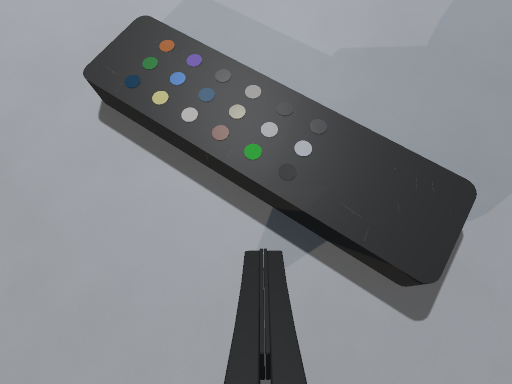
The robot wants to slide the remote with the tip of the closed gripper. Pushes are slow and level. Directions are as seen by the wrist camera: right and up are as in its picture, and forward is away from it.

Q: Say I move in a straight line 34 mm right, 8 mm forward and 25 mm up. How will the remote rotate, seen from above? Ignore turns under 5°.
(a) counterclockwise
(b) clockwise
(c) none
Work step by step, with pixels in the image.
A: The push goes from (263, 260) to (343, 196).
In the image, it goes mostly right.
The center of mass is at (261, 136). Projected to the push's height, it's at (261, 141).
The push's line passes below the center of mass.
Pushing right, below the center of mass, turns it counterclockwise.
Answer: a
